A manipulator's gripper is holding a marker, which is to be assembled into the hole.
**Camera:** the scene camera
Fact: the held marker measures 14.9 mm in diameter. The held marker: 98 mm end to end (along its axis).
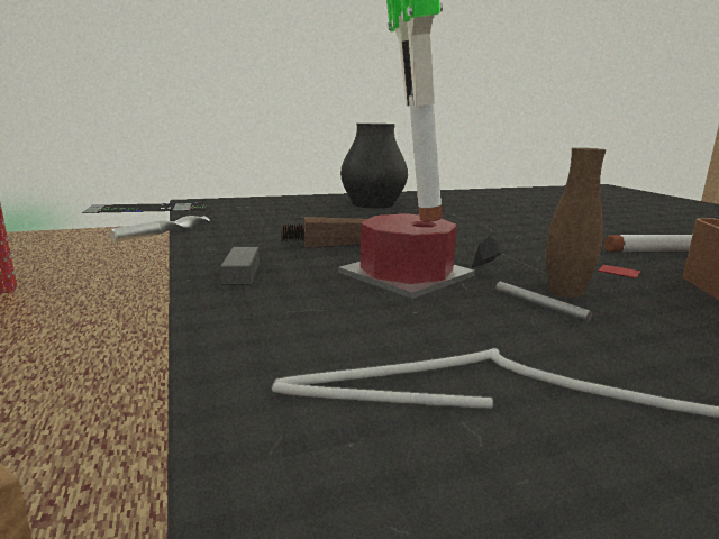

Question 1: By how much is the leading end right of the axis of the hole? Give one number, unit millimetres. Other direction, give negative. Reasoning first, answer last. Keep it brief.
Leading end at (430, 219), hole at (423, 224)
Gap along the axis ≈ 6.0 mm
Pushed straight in, it lands at (430, 228)
Its miss has a component of 7.4 px right
Scale that way ≈ 1.48 px/mm
Offset = 7.4 / 1.48 = 5.0 mm
Answer: +5.0
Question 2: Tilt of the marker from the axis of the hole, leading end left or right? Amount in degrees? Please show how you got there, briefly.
Leading end at (430, 219)
50 mm back along its center line: (424, 142)
If it were straight, that would be at (436, 142)
The difference has a component of 11.2 px left
At about 1.59 px/mm, that's 11.2 / 1.59 = 7.0 mm
Its upper end leans asin(7.0 / 50) = 8° that way, so its leading end points right
Answer: right, 8°
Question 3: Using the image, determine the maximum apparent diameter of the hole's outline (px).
23 px
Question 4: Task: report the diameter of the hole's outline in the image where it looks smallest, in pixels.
5 px
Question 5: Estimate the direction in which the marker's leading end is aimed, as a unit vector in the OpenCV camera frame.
[0.13, 0.94, 0.33]
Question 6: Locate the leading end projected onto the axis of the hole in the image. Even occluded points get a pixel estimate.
(423, 215)
